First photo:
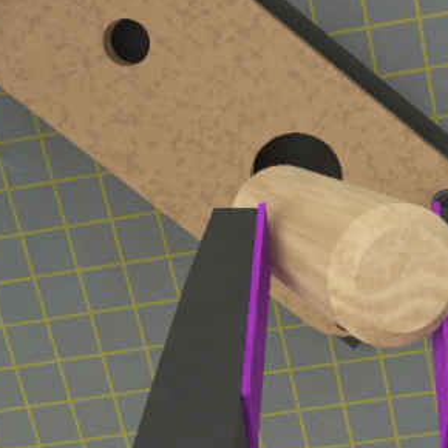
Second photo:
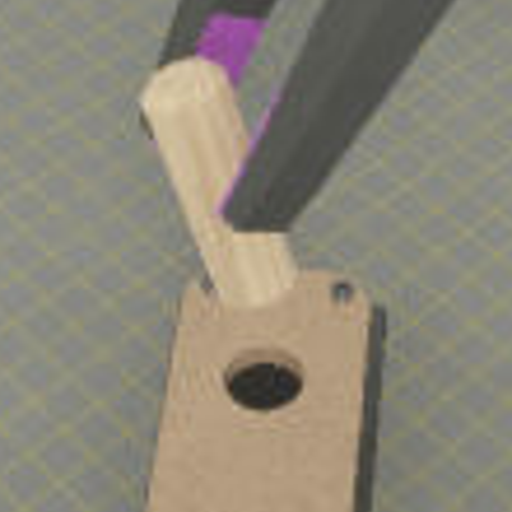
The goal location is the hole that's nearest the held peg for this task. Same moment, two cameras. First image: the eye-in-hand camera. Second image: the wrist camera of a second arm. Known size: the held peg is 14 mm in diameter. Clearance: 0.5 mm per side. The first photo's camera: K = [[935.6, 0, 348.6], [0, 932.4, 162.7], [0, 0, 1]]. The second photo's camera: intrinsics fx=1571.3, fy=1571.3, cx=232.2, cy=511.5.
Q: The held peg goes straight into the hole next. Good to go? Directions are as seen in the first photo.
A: Not yet. Swing the held peg's tail end 21° to the left and 6° toward the bottom of the picture, pivoting on its leading end. Move the held peg 1 mm to the right and 1 mm toward the bottom of the picture. Then slide it straight in.
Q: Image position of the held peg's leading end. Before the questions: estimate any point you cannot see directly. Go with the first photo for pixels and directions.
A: (278, 215)
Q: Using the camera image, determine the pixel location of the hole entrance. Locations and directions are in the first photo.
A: (296, 178)
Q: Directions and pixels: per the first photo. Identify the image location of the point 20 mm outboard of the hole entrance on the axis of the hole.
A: (288, 208)
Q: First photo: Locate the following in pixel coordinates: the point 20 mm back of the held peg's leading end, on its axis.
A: (327, 240)
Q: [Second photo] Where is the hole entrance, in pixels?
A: (263, 378)
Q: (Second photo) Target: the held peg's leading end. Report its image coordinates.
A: (260, 291)
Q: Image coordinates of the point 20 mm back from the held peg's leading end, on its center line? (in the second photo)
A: (224, 195)
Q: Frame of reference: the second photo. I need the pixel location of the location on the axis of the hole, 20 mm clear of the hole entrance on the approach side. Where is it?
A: (261, 309)
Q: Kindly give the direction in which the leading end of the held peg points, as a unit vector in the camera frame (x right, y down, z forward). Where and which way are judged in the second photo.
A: [0.31, 0.69, 0.65]
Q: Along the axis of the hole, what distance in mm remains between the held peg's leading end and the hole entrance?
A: 26 mm
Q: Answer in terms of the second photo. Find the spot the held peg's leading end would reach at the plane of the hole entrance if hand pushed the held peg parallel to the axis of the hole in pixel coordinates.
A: (263, 383)
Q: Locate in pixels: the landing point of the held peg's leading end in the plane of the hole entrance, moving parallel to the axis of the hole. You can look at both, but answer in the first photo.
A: (290, 174)
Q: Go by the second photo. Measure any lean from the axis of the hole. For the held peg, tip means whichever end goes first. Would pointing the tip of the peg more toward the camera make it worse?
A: Yes
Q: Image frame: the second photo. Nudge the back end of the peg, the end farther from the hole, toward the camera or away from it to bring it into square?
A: Toward the camera
